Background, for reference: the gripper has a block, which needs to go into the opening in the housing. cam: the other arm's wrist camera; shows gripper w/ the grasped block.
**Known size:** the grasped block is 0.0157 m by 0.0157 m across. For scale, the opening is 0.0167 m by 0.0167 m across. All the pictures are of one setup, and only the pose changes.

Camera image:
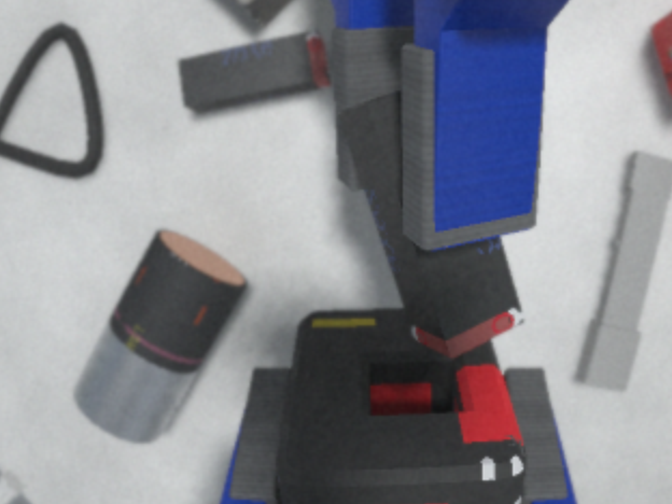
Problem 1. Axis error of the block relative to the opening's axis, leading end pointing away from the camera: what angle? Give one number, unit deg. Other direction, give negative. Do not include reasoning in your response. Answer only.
-11
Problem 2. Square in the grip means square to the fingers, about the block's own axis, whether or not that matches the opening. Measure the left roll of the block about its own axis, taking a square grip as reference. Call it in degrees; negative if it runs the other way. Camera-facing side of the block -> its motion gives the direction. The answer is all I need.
-2
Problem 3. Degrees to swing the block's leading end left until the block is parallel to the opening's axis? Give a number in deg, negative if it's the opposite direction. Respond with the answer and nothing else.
18
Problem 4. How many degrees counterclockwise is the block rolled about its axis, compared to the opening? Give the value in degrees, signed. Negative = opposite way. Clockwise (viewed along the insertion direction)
23
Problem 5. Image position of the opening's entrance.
(414, 380)
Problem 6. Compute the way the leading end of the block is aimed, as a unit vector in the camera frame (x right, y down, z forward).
[0.31, 0.93, 0.18]

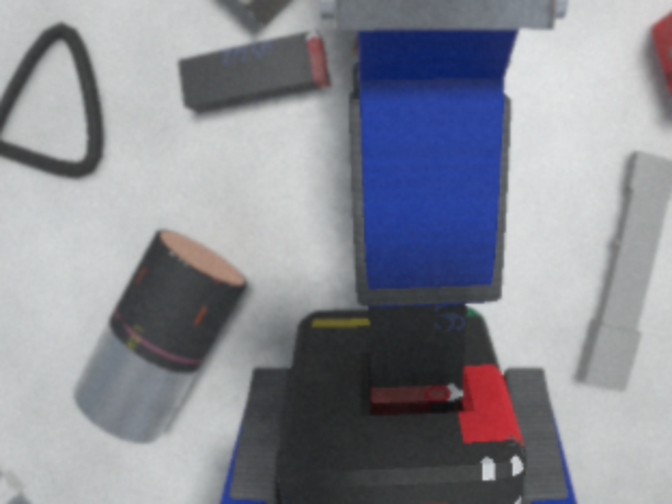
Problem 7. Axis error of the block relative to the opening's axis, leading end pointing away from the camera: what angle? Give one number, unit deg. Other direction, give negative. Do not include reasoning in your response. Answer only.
0
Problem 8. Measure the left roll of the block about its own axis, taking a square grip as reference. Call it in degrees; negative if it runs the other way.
0
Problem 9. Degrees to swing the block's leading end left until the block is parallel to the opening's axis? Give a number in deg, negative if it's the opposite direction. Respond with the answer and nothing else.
0
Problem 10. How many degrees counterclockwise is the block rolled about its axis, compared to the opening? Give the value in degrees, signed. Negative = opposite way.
0
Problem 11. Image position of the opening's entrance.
(414, 380)
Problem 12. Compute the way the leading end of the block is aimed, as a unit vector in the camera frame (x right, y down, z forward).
[0.01, 0.92, 0.40]

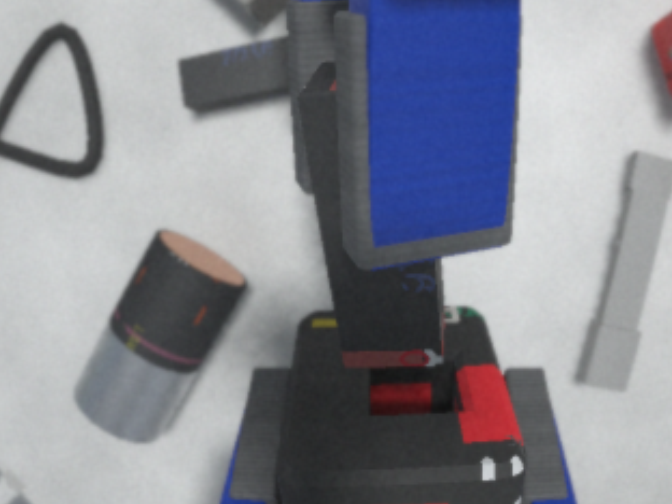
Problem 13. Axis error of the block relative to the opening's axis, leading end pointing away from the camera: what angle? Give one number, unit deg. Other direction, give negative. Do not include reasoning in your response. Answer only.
6
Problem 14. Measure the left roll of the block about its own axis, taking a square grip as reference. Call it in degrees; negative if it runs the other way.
26
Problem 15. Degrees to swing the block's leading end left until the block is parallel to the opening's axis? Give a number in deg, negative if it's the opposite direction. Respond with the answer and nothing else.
5
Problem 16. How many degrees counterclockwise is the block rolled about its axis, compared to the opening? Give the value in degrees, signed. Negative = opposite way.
-7
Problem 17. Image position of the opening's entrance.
(414, 380)
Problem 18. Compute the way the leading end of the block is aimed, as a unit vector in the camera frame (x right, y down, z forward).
[0.09, 0.87, 0.49]

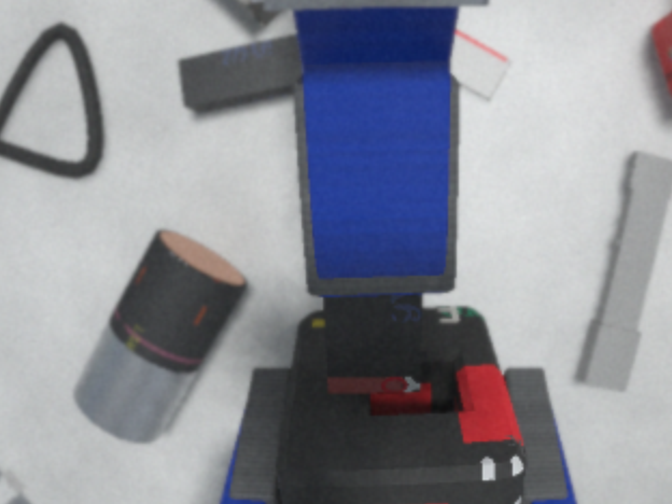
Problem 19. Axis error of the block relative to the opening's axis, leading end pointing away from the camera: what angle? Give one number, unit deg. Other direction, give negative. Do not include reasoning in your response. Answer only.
1
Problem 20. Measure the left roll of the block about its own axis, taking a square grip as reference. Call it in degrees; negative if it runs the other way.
0
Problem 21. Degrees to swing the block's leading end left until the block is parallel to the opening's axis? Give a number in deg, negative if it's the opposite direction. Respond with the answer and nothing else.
-1
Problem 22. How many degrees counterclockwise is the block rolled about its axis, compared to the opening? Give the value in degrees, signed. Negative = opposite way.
0
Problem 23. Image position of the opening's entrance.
(414, 380)
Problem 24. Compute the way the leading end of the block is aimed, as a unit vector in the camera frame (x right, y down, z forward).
[-0.01, 0.91, 0.42]

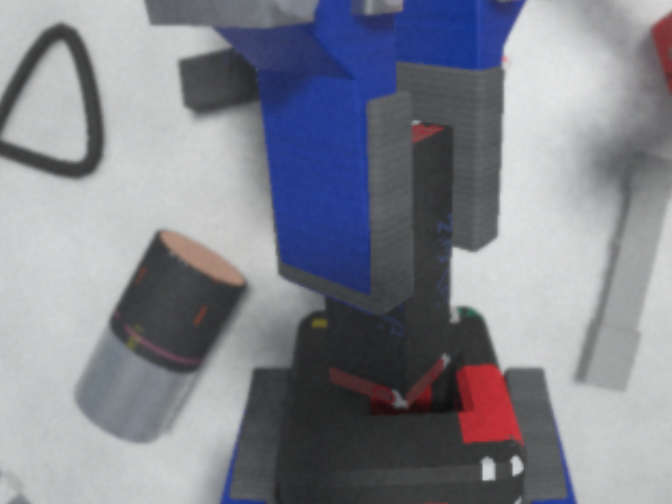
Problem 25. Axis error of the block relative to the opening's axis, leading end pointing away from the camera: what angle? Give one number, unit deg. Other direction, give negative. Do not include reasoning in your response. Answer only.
0
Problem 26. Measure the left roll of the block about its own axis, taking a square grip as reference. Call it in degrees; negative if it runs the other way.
-6
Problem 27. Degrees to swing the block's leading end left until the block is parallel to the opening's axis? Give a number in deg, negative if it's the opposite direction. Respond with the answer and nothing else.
0
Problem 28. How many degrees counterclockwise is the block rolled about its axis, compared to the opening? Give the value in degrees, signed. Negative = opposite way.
-34
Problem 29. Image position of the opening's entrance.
(414, 380)
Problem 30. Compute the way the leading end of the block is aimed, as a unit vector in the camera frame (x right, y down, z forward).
[0.01, 0.92, 0.40]

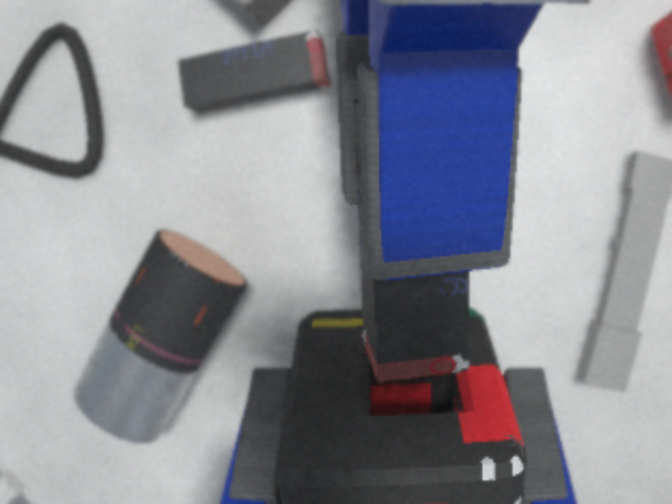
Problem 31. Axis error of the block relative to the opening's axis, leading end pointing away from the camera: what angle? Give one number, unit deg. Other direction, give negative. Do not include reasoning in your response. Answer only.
-6
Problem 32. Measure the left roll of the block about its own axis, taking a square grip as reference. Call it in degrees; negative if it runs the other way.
0
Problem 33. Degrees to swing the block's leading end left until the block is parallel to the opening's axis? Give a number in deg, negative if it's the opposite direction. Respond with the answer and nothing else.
1
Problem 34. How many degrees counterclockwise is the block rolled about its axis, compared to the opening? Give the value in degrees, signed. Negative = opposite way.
9
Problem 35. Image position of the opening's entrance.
(414, 380)
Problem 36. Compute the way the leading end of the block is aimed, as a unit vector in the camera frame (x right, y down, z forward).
[0.02, 0.96, 0.29]
